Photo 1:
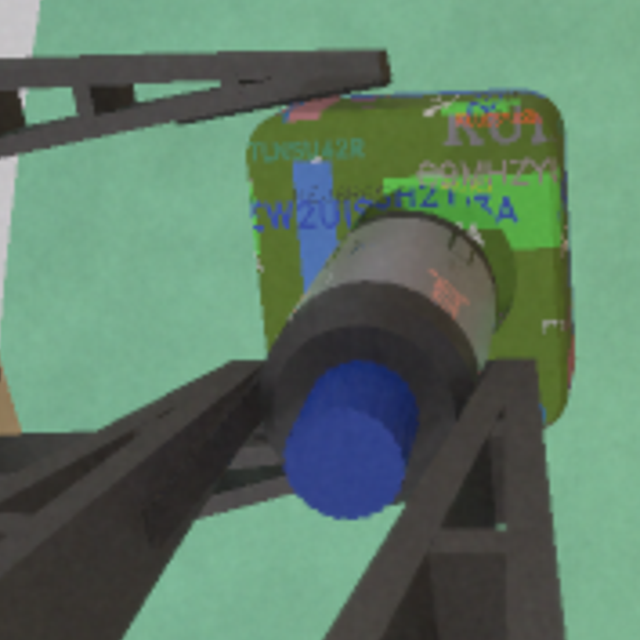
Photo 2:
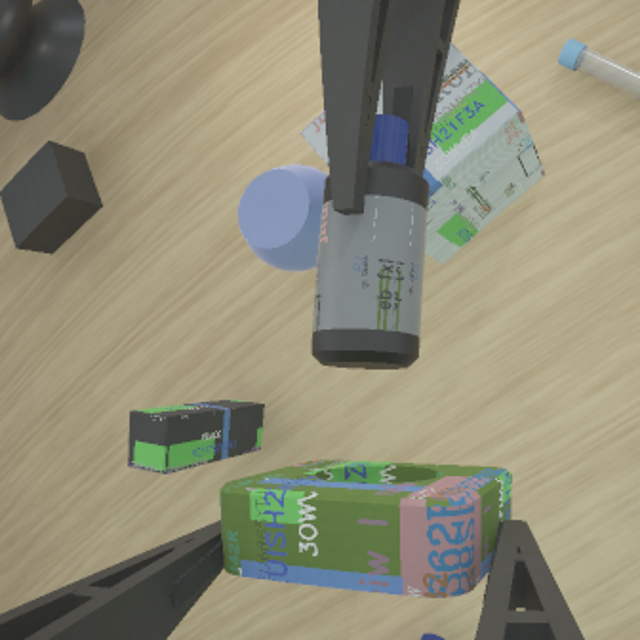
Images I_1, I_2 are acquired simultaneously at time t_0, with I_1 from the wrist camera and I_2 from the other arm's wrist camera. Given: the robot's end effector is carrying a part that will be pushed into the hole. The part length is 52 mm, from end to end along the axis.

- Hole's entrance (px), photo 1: [427, 274]
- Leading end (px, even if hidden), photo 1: [411, 291]
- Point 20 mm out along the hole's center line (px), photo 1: [399, 318]
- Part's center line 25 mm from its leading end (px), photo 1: [384, 360]
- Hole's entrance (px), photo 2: [378, 473]
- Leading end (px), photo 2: [364, 365]
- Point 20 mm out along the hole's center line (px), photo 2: [378, 372]
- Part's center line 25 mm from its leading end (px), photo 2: [372, 245]
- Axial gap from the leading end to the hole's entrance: 21 mm
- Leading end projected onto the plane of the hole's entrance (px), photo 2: [364, 471]
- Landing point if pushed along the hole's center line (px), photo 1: [440, 247]
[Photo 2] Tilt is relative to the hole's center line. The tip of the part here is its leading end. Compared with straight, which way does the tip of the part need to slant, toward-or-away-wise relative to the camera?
Away from the camera
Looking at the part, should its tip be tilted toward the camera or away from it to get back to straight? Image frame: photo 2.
away
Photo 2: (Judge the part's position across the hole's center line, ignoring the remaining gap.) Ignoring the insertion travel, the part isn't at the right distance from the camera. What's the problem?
It's too far from the camera.
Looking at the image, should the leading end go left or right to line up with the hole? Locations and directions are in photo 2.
Right
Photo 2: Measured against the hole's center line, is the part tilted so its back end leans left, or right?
Right
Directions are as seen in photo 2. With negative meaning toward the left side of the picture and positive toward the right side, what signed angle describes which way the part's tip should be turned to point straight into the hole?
+2°
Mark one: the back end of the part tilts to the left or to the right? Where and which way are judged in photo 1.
right
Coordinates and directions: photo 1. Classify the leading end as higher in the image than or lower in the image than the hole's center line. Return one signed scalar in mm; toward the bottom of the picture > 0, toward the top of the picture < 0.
-4
